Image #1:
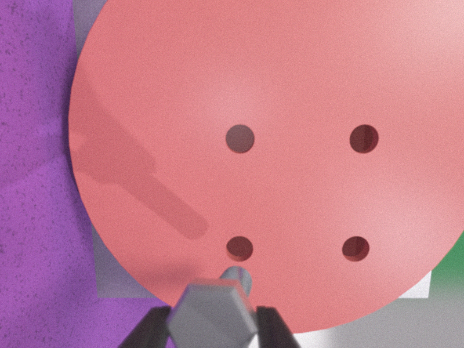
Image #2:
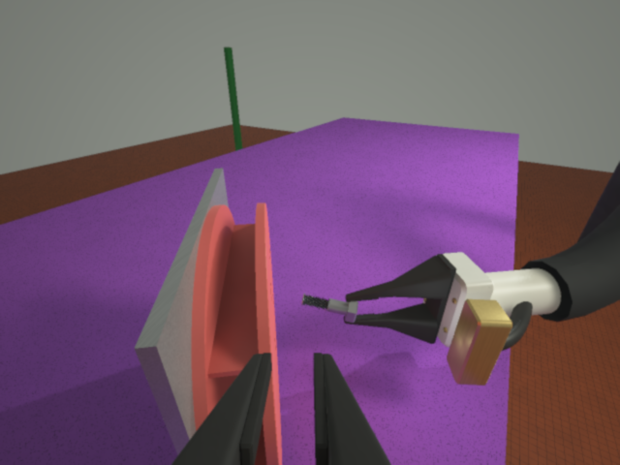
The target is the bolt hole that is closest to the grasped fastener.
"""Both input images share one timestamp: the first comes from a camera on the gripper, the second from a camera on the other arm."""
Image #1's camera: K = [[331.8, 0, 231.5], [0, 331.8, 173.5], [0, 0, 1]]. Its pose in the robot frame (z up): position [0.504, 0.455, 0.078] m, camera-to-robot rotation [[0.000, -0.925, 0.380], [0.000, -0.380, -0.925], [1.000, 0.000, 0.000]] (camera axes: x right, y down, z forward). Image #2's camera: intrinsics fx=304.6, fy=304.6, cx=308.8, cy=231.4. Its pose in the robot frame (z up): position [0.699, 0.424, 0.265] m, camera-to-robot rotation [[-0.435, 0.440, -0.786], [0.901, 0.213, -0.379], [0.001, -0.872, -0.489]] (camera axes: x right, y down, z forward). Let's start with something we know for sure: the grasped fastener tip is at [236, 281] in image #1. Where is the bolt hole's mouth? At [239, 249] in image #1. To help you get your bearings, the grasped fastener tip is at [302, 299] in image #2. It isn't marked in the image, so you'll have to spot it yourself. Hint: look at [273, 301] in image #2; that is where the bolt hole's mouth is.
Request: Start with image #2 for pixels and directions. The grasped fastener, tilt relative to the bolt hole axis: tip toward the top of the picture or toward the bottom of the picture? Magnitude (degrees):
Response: 17.3° up
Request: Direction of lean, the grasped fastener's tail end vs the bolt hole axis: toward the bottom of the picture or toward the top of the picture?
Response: Down
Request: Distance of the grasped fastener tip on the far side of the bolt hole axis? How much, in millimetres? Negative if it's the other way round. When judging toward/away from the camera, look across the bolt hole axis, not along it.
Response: 2
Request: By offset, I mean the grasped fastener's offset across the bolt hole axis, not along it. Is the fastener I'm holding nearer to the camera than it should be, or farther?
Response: It's farther than it should be.
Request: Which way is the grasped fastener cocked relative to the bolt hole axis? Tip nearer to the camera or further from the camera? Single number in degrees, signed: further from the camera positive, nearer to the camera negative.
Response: 7.1
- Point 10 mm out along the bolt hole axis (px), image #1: [240, 259]
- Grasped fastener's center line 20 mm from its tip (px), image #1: [228, 296]
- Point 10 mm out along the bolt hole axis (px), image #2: [284, 300]
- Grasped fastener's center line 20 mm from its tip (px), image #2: [324, 304]
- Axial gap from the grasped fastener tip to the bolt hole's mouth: 26 mm
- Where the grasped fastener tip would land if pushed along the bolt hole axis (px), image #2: [273, 301]
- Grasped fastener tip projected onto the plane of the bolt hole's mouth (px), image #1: [235, 251]
